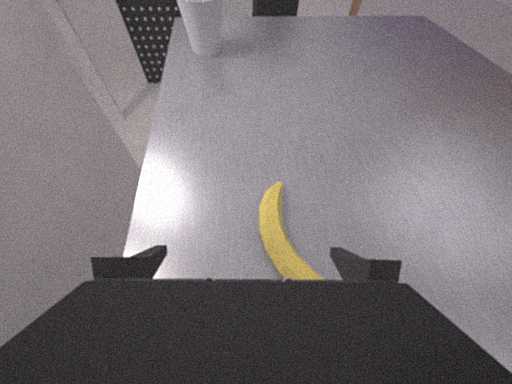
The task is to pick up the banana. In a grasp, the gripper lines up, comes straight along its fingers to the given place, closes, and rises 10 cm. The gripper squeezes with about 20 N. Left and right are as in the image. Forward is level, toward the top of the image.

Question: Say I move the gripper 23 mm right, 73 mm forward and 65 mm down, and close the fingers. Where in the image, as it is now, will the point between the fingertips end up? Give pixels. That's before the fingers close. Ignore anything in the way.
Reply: [270, 205]

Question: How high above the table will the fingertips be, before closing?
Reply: 17 mm

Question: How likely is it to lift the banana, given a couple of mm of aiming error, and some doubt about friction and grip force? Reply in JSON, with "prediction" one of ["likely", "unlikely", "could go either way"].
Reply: {"prediction": "could go either way"}

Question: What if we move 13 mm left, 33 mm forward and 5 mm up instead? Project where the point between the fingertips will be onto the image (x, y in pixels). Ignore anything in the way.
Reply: [232, 203]

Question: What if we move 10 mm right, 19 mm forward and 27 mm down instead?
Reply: [261, 238]

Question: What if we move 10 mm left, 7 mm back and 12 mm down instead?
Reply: [234, 265]

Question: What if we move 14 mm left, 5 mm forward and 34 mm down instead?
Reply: [231, 258]

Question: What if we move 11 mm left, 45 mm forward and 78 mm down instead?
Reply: [240, 233]

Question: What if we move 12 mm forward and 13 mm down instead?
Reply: [249, 240]

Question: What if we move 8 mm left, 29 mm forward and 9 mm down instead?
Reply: [240, 218]

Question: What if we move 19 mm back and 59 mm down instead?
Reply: [248, 294]
